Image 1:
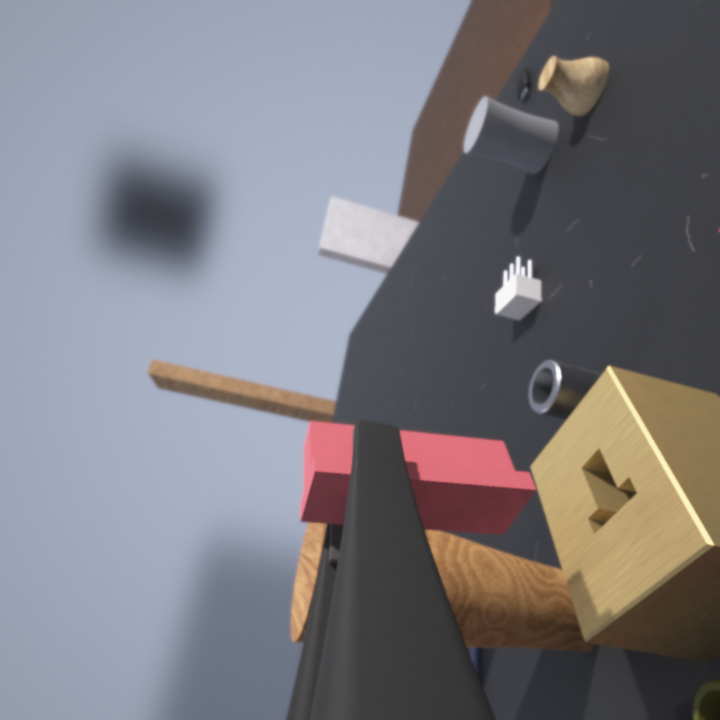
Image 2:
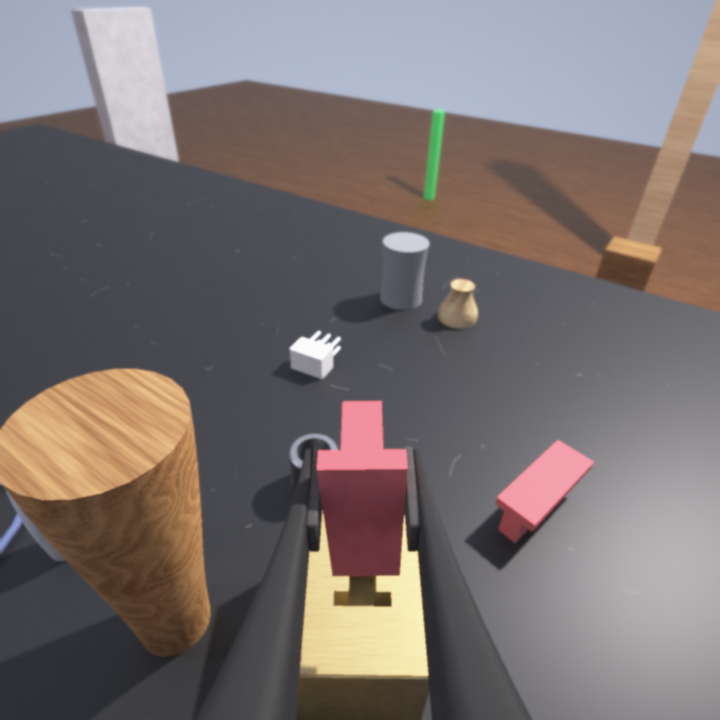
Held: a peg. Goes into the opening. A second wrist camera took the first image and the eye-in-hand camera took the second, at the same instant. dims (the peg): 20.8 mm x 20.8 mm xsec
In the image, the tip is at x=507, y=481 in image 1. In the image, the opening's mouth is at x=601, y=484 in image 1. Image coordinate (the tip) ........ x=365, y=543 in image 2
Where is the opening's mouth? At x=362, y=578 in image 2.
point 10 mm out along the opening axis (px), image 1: x=572, y=478
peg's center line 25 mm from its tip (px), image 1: x=423, y=473
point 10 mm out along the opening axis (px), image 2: x=363, y=563
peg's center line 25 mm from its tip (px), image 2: x=364, y=502
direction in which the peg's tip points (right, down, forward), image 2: [0.03, 0.73, 0.69]
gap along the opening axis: 32.9 mm
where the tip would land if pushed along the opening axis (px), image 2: x=362, y=596
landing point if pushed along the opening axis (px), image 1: x=610, y=503
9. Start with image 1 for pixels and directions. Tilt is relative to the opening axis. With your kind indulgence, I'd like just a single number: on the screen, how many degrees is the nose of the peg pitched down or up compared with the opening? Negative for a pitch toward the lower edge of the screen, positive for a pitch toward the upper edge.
+6°
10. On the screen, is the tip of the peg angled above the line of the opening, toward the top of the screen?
Yes
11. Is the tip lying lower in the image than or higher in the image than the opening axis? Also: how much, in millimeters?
4.8 mm lower
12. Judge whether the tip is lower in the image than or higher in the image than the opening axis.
lower
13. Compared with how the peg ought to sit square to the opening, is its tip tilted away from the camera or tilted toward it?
Away from the camera
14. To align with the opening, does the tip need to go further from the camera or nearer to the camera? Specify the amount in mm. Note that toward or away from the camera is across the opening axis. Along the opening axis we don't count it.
4.6 mm further
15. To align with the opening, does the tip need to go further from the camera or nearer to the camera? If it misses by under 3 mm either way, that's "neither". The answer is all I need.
further
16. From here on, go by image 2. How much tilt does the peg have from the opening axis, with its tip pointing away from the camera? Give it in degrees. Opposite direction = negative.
6
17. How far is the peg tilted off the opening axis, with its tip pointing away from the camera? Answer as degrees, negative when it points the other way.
6
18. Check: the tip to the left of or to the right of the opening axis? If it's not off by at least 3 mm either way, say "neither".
neither
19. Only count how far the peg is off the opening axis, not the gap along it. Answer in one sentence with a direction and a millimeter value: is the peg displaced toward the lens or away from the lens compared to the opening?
It is displaced 6.6 mm toward the lens.
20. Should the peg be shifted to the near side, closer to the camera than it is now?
No
